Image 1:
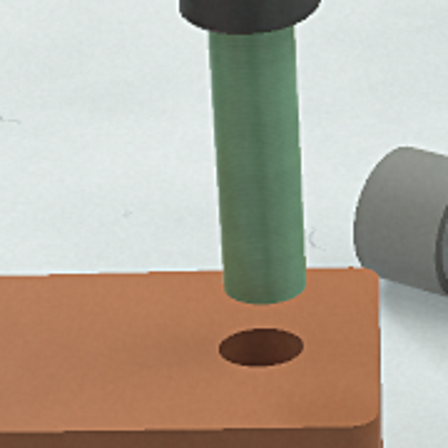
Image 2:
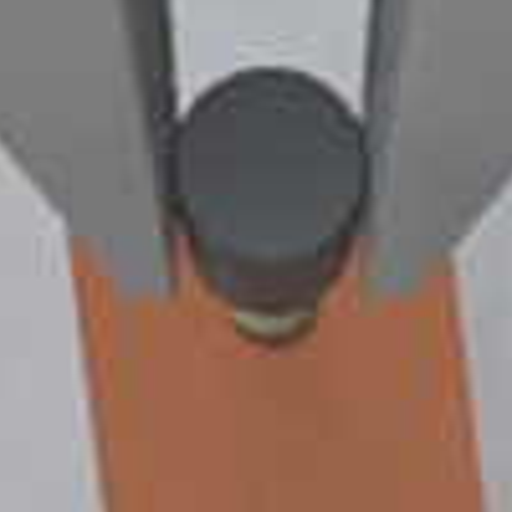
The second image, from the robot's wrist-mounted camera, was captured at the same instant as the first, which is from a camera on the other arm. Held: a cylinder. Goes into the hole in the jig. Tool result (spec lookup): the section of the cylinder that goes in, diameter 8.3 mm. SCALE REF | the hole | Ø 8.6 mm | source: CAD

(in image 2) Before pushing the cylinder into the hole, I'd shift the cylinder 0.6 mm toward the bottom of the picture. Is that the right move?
Not yet. Tilt the cylinder's back end 3° left, pivoting on its lower end. Then make that move, and slide it straight in.
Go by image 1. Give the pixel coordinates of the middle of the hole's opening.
(261, 347)
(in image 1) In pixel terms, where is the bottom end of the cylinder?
(265, 284)
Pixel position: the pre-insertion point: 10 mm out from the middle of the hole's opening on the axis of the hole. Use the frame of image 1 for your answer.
(256, 257)
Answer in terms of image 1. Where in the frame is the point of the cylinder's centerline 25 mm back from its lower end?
(252, 51)
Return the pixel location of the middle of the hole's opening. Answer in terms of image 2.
(274, 304)
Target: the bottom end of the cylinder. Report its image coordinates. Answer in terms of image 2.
(269, 286)
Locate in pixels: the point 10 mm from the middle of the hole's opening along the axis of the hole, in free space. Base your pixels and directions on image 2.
(270, 288)
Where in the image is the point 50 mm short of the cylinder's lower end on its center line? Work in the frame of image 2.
(269, 178)
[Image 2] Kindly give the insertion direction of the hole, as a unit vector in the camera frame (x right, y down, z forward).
[0.04, -0.04, 1.00]
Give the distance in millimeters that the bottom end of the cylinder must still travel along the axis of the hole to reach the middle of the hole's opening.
6.9 mm
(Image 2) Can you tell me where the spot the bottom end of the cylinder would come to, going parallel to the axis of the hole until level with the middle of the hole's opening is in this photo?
(272, 297)
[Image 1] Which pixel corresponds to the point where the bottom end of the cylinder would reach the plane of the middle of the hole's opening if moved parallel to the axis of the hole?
(267, 346)
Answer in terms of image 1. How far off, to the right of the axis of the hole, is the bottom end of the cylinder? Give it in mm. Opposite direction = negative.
0.7
